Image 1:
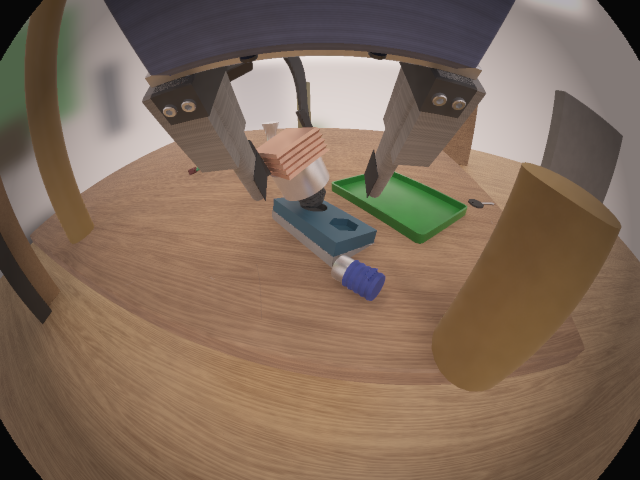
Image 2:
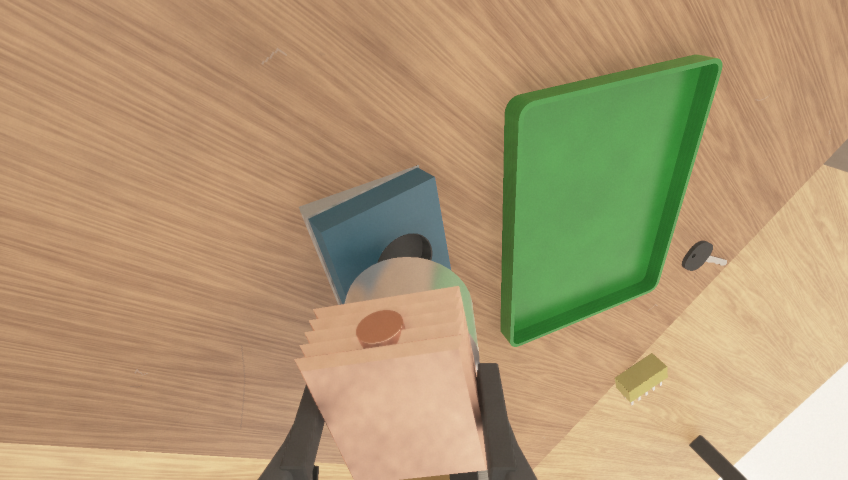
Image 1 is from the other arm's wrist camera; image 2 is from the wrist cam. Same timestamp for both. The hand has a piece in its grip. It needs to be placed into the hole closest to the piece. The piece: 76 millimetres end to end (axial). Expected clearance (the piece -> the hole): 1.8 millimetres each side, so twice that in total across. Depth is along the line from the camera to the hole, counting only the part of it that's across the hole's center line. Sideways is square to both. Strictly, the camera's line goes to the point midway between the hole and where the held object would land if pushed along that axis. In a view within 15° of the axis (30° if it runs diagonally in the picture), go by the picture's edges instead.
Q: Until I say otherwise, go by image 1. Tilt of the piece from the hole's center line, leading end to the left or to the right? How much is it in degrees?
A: Right, 30°
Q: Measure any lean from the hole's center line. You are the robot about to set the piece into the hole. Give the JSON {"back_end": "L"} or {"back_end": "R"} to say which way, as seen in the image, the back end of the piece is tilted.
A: {"back_end": "L"}
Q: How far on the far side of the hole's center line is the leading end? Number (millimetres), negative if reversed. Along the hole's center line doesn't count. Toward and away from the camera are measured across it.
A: -3.4
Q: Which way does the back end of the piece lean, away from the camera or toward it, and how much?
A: Toward the camera, 18 degrees.
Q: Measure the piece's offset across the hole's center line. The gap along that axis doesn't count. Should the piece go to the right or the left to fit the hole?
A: It should go to the left.
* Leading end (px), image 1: [315, 201]
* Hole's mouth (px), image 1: [313, 206]
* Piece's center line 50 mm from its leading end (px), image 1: [294, 162]
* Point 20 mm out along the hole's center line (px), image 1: [316, 188]
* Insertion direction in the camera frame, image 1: [-0.14, 0.86, 0.49]
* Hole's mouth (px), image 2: [405, 263]
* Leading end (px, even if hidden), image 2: [411, 276]
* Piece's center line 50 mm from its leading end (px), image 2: [405, 359]
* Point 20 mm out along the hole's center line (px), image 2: [429, 285]
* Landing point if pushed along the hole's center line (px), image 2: [403, 270]
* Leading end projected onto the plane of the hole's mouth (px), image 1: [314, 207]
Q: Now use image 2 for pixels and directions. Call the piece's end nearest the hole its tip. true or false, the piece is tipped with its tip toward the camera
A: false
